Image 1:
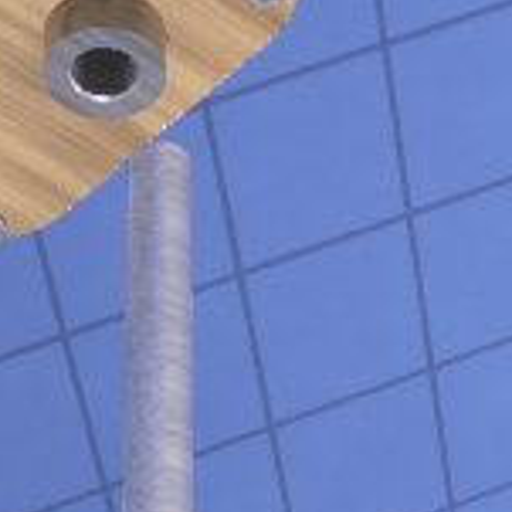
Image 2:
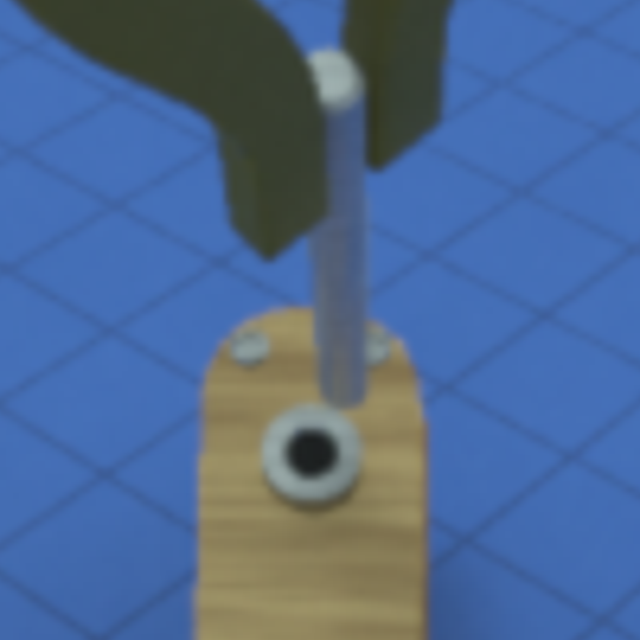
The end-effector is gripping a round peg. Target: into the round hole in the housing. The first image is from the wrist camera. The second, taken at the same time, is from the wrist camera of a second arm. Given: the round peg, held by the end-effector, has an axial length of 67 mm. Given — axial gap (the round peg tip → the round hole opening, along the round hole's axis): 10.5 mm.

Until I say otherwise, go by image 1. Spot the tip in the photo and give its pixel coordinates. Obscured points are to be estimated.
[160, 157]
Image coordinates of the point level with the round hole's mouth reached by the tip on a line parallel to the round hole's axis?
[160, 73]
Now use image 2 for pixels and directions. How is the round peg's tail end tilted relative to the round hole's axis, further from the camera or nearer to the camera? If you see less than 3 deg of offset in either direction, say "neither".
neither
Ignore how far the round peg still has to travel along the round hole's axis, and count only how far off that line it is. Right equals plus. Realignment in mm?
-4 mm
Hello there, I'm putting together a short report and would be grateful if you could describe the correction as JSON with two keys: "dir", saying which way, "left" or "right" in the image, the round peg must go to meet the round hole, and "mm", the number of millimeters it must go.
{"dir": "left", "mm": 4}
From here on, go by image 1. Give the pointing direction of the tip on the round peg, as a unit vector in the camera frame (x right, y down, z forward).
[-0.01, -0.81, 0.58]
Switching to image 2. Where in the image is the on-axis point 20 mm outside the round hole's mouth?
[306, 385]
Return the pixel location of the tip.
[343, 388]
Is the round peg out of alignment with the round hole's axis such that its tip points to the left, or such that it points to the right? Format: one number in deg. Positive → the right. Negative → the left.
0
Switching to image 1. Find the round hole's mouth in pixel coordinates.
[104, 74]
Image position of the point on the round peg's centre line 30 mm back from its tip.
[158, 436]
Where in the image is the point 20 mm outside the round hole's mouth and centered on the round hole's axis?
[100, 241]
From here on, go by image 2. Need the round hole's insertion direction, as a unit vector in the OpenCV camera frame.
[0.00, 0.25, 0.97]
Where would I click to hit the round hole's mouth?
[311, 451]
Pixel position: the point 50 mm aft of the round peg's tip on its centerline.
[334, 174]
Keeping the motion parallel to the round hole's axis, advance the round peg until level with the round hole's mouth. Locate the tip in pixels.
[345, 423]
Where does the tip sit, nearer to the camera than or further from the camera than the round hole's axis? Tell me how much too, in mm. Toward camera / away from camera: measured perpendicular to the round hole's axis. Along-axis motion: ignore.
Further, 3 mm
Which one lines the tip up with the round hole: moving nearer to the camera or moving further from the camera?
Nearer
